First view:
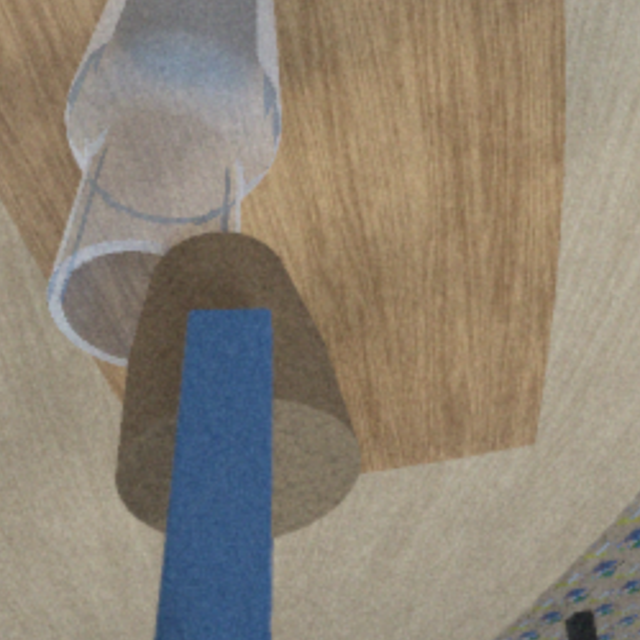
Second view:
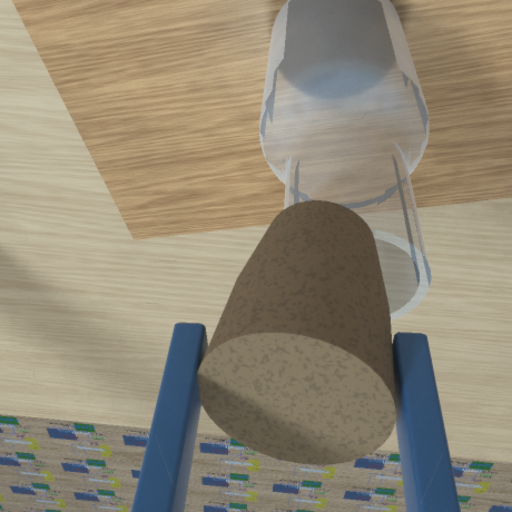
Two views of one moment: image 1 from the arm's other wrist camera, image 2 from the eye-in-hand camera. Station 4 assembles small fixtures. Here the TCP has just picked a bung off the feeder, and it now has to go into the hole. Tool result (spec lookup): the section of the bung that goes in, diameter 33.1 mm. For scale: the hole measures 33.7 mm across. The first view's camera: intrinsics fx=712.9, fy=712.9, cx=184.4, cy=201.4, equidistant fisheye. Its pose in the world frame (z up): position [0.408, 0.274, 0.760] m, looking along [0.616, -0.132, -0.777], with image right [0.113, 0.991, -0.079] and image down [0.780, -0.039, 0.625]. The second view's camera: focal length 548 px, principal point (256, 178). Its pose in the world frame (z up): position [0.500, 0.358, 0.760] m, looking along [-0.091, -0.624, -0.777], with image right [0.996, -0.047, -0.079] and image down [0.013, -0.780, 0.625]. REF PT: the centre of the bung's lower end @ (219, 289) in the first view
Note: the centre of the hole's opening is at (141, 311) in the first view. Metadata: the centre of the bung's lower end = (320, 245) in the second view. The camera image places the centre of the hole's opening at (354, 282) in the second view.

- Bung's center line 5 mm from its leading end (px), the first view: (220, 305)
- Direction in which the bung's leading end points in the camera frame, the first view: [-0.03, -0.51, 0.86]
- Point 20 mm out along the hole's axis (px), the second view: (359, 347)
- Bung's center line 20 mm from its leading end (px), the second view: (310, 303)
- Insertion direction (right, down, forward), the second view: [0.08, -0.63, 0.78]
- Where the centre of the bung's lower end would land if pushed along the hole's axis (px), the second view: (320, 235)
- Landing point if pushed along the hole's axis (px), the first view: (219, 276)

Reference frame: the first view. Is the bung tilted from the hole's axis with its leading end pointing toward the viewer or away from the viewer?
Away

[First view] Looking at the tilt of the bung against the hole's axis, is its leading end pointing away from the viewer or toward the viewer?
Away

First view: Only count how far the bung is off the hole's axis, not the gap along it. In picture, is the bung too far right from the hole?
Yes

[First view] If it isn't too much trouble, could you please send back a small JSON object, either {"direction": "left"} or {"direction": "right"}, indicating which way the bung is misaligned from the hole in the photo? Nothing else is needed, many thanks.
{"direction": "right"}

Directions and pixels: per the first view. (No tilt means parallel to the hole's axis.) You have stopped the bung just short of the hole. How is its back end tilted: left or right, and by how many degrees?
Right, 5°

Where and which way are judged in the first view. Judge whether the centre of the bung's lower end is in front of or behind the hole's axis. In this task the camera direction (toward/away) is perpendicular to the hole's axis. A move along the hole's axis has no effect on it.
In front

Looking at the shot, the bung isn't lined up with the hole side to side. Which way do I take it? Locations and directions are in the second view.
Right

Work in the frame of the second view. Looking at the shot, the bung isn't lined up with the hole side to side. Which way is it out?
Left

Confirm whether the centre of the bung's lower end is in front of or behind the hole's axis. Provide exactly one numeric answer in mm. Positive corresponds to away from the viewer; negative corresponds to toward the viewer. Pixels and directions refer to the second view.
-17.5

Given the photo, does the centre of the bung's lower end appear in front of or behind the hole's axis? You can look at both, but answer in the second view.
In front
